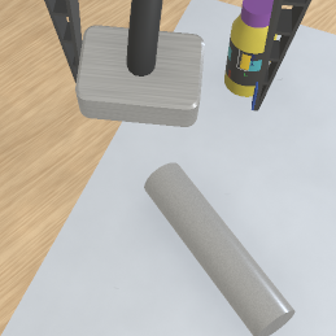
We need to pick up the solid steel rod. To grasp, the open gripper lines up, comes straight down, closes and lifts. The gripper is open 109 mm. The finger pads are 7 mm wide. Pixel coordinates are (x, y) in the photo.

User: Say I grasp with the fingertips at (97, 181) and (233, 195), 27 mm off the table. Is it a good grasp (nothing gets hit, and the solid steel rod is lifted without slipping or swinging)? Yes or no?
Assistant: No
